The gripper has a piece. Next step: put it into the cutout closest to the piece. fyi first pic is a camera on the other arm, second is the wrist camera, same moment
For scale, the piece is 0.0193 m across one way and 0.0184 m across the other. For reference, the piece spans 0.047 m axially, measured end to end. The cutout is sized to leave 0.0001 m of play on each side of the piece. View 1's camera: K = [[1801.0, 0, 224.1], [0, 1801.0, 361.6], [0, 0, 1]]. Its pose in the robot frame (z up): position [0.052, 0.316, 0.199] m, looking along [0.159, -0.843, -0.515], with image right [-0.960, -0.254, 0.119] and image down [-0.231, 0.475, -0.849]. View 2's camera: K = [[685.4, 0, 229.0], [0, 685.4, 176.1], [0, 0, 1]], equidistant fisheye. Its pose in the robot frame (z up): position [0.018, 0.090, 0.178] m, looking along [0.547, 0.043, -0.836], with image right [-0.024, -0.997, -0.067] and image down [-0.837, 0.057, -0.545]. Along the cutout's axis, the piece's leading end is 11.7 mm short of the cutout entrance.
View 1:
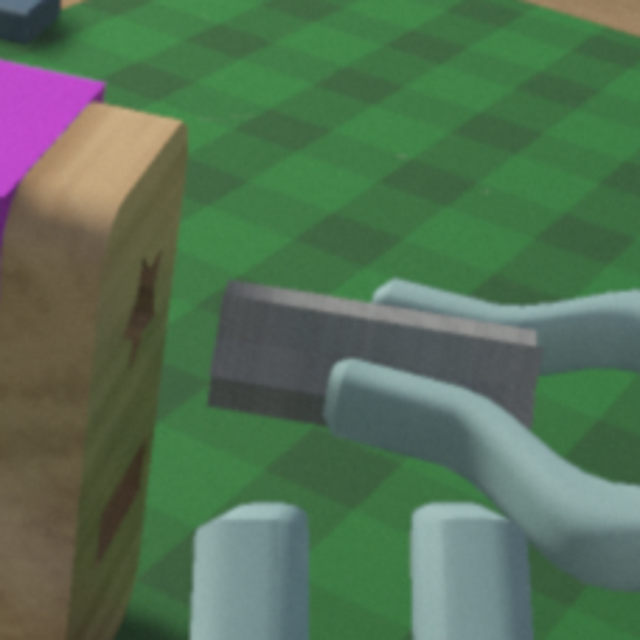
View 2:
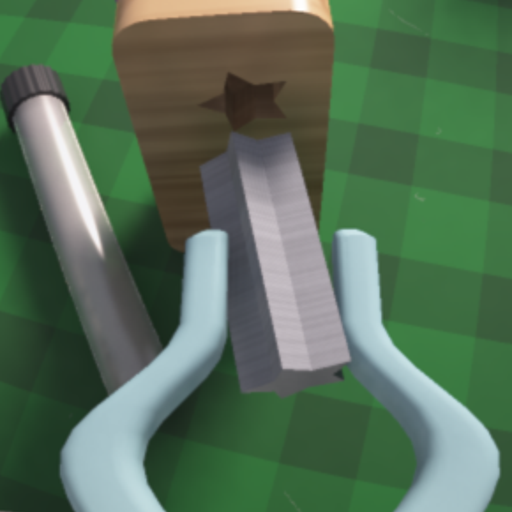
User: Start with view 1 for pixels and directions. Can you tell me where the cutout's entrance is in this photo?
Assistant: [143, 305]
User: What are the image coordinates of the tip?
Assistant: [216, 340]
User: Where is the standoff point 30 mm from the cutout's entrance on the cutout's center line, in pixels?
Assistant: [340, 352]
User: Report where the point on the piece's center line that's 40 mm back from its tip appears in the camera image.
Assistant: [485, 385]
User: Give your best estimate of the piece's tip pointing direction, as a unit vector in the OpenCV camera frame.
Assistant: [-0.99, -0.16, 0.03]
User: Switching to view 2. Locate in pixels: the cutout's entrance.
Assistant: [246, 102]
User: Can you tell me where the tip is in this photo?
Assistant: [249, 157]
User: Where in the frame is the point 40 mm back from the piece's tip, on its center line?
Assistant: [292, 345]
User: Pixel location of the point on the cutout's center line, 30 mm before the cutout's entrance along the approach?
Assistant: [252, 230]
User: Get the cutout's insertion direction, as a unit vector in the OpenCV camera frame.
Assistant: [-0.02, -0.84, 0.55]
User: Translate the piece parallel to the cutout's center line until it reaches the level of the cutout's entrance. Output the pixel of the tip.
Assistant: [247, 111]
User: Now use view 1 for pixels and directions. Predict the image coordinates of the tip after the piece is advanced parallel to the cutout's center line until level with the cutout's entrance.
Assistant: [141, 322]
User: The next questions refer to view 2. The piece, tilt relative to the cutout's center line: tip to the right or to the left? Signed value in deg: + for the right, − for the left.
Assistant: -8
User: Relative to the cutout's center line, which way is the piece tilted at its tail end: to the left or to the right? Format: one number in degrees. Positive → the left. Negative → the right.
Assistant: -8
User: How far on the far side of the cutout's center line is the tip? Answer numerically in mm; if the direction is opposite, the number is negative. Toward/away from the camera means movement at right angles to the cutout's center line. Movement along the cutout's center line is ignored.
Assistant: 3.0
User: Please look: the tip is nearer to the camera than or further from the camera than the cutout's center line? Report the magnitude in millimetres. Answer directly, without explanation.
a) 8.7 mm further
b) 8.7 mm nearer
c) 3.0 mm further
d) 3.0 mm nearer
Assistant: c
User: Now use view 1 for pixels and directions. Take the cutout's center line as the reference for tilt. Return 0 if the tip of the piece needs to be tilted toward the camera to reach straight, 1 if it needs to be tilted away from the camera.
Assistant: 1
